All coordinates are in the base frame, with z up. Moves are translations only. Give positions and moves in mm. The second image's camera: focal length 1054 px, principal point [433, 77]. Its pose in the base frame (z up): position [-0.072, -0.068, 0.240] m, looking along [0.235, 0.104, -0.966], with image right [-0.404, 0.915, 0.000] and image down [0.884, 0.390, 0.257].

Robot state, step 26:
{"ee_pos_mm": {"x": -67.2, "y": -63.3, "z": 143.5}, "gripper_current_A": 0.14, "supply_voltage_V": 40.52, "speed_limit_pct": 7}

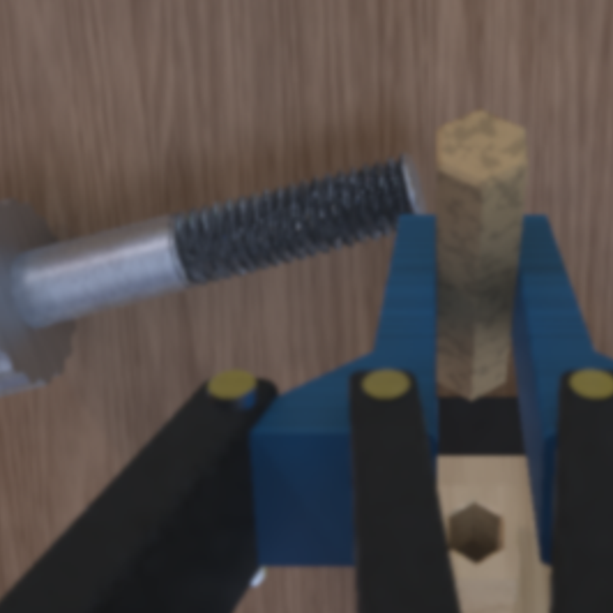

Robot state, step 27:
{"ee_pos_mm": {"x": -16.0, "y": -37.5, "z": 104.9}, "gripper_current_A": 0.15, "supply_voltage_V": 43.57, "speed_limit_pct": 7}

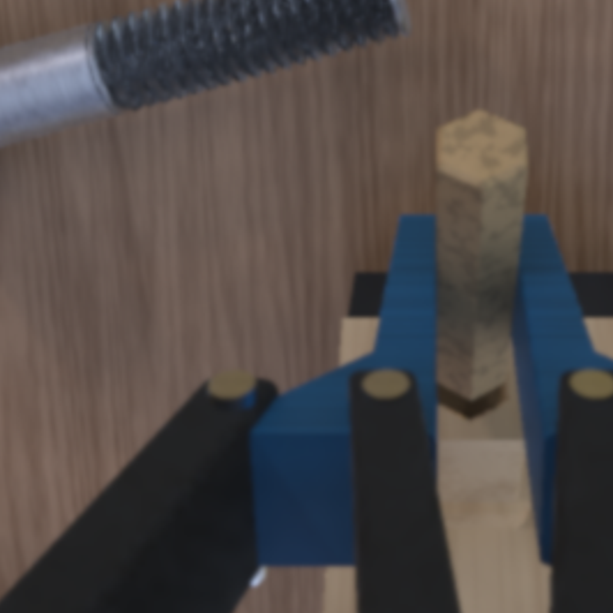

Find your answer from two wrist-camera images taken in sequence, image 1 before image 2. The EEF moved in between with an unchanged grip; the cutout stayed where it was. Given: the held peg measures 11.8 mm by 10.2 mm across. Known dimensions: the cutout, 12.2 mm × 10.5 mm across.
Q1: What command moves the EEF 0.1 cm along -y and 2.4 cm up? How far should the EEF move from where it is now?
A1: {"x": 0.0, "y": -1.0, "z": 24.0}
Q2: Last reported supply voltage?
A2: 43.57 V
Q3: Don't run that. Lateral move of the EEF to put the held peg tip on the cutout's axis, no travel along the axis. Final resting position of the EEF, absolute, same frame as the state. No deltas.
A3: {"x": -16.0, "y": -37.5, "z": 104.9}
